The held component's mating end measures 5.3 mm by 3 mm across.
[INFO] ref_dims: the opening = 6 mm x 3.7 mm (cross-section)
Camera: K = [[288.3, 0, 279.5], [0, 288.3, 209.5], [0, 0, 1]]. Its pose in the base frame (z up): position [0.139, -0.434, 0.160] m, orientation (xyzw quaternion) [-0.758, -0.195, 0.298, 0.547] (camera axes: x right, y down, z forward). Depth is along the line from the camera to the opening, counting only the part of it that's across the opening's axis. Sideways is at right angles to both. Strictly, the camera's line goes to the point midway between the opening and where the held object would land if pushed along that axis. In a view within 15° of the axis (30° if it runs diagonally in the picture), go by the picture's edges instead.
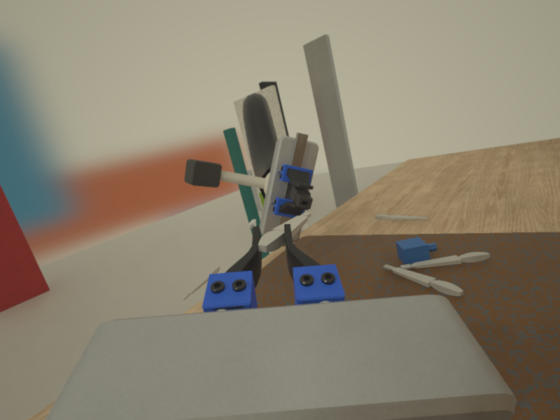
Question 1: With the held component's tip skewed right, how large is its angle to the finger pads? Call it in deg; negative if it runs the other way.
+22
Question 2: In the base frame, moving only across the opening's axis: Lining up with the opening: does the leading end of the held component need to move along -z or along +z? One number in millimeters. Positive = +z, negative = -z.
-1
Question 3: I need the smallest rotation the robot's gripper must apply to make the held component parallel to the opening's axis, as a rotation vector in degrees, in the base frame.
[11, 7, 24]
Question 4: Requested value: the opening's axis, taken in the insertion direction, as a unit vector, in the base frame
[-0.69, 0.71, 0.11]
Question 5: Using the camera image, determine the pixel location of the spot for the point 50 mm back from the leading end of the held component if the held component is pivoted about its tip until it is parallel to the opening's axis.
(324, 242)
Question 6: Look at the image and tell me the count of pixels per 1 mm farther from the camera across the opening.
1.1
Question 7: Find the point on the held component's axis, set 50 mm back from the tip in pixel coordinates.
(285, 230)
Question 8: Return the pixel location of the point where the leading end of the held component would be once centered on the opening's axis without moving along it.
(312, 214)
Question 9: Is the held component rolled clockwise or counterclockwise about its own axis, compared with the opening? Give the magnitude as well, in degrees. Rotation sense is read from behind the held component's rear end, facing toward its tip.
Hard to tell from this view: probably between 4 deg counterclockwise and 44 deg counterclockwise. A closer look or another angle would help.
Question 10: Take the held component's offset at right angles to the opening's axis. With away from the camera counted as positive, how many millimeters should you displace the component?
2 mm
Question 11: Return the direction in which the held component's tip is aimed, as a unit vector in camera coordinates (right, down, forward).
[0.35, -0.18, 0.92]
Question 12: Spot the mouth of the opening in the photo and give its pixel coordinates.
(305, 203)
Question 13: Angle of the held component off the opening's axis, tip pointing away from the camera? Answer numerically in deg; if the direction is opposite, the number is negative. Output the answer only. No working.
+20
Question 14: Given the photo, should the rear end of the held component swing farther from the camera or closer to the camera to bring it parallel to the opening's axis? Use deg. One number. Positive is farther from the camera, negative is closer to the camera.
+20
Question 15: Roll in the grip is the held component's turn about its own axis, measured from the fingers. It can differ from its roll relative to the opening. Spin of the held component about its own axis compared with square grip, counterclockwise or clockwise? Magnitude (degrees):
Can't tell exactly from this view: somewhere between 35 deg clockwise and 5 deg counterclockwise. I'd look again from closer, or from another side.
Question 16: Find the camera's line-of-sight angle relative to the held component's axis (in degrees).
19 deg
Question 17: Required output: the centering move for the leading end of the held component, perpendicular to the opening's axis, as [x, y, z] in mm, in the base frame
[2.3, 2.4, -1.3]
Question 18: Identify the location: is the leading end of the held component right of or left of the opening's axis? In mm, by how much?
left, 3 mm
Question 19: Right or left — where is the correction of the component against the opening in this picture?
Right
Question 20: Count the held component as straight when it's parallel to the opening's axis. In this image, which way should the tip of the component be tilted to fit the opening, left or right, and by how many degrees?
Left, 19 degrees
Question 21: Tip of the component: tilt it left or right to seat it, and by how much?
Left by 19°
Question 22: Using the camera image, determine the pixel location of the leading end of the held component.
(307, 214)
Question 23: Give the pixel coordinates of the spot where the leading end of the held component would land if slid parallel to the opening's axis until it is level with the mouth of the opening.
(301, 202)
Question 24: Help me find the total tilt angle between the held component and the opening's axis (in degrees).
27 deg
